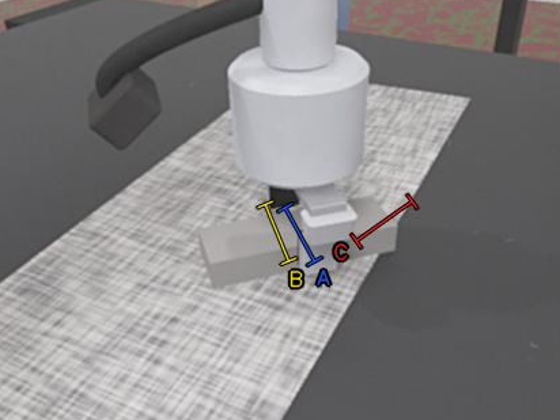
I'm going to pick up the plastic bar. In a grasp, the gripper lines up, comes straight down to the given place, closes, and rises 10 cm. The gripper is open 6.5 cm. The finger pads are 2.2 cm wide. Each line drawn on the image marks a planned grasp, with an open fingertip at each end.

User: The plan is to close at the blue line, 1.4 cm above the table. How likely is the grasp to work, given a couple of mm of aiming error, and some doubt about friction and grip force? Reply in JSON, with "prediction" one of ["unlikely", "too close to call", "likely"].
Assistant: {"prediction": "likely"}
